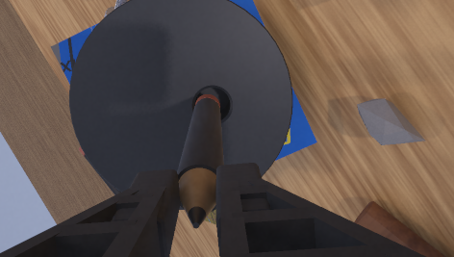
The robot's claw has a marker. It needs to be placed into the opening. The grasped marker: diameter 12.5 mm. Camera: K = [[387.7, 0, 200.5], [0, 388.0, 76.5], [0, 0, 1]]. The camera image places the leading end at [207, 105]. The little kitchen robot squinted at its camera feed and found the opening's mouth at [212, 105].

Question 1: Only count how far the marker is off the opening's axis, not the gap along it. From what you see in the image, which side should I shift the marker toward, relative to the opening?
The right
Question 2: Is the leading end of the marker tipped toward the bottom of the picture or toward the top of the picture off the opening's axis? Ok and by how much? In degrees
0°
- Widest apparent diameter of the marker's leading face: 21 px
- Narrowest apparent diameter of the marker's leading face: 20 px
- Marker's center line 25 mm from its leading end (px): [206, 116]
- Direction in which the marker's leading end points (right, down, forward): [0.04, -0.12, 0.99]
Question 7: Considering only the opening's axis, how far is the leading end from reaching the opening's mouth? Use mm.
Hard to tell from nearly end-on: about 0 to 16 mm. A look from the side would help.
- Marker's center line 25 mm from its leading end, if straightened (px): [206, 117]
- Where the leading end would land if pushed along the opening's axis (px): [208, 103]
